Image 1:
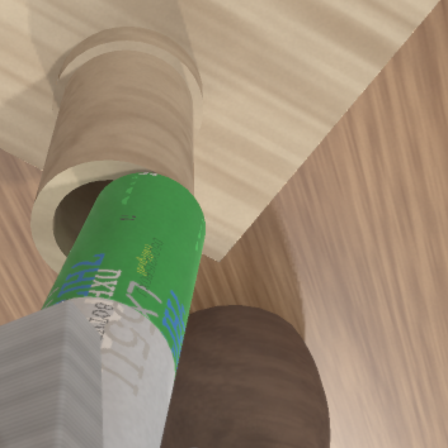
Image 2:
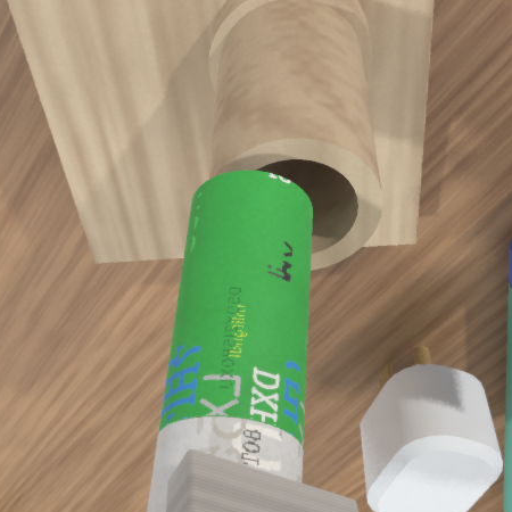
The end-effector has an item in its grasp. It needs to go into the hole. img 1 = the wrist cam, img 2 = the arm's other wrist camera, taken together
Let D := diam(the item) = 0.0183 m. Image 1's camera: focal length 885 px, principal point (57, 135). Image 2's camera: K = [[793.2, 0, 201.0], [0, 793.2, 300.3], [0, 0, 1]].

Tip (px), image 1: (148, 224)
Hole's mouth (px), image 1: (111, 229)
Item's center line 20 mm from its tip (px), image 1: (125, 287)
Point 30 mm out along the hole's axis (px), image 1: (94, 359)
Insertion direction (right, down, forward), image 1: [0.13, -0.50, 0.86]
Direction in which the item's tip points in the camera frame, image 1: [0.25, -0.35, 0.90]
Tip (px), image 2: (251, 209)
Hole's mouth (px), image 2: (293, 210)
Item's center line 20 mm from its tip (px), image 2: (241, 323)
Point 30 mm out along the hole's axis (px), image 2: (298, 362)
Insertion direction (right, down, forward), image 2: [0.06, -0.73, 0.68]
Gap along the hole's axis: 3 mm
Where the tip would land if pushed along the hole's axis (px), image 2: (252, 196)
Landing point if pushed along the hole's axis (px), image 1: (148, 213)
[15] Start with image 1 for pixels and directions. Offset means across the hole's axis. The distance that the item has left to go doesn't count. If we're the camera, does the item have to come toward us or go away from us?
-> away from us
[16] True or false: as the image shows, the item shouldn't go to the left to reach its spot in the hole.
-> False
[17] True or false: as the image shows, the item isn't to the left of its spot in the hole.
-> True
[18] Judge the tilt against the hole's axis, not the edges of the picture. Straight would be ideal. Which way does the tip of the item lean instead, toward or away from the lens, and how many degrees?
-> Away from the lens, 8°
